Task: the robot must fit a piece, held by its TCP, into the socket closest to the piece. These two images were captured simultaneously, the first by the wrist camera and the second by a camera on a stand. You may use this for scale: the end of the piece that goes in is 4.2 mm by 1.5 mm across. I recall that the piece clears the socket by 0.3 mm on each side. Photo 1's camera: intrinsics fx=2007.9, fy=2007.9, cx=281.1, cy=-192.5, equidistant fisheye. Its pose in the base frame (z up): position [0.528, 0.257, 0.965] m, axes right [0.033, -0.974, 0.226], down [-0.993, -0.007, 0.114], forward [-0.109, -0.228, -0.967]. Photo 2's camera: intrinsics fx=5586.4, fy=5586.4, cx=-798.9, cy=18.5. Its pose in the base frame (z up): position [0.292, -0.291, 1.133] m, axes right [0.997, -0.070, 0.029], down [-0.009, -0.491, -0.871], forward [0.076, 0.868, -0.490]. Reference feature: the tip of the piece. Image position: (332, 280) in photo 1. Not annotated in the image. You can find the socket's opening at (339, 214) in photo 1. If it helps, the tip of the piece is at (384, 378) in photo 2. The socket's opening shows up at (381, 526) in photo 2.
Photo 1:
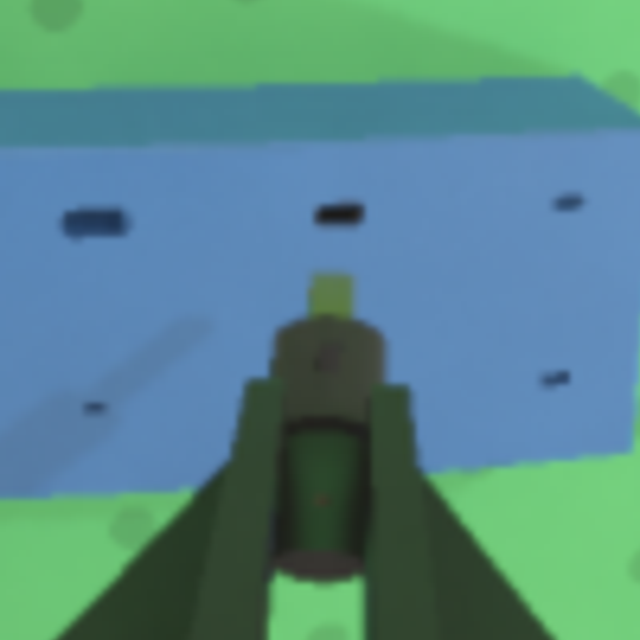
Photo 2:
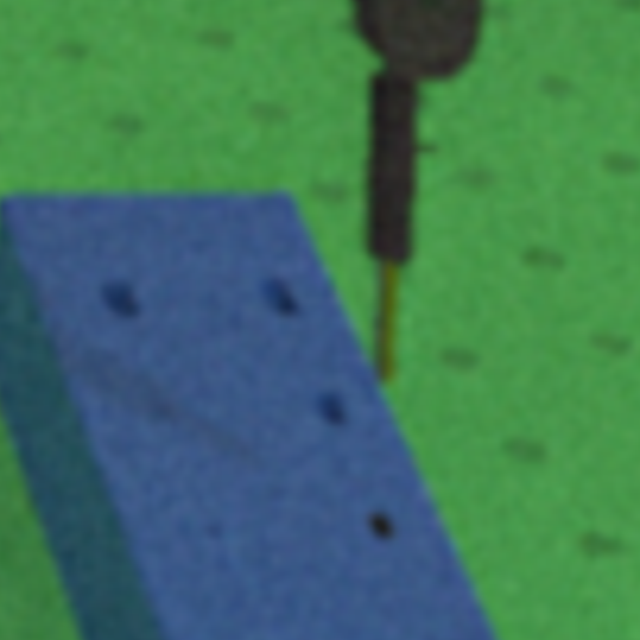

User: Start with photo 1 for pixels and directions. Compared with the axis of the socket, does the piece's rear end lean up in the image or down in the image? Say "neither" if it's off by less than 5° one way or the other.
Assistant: neither
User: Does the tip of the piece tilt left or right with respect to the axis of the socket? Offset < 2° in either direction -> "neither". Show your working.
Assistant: Tip at (332, 280)
50 mm back along its center line: (319, 552)
If it were straight, that would be at (521, 528)
The difference has a component of 195.3 px left
At about 14.68 px/mm, that's 195.3 / 14.68 = 13.3 mm
Its rear end leans asin(13.3 / 50) = 15° that way, so its tip points right
Answer: Right
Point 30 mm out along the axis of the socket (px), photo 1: (431, 324)
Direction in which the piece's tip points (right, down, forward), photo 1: [0.04, -0.14, 0.99]
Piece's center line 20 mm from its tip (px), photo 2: (390, 202)
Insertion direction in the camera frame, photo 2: [-0.03, 0.87, 0.49]
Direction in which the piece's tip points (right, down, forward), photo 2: [0.02, 0.97, 0.24]
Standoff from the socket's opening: 16.3 mm
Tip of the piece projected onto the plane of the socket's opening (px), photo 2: (364, 501)
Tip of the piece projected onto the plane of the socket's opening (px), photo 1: (290, 223)
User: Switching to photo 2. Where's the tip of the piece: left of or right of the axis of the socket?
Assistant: Left
